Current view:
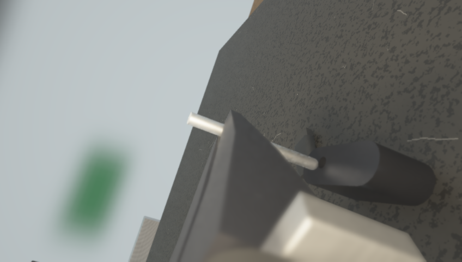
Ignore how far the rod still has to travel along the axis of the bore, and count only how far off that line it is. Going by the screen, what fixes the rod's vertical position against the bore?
Bring it higher
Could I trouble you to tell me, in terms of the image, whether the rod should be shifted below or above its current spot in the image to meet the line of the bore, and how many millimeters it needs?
Above, 3 mm
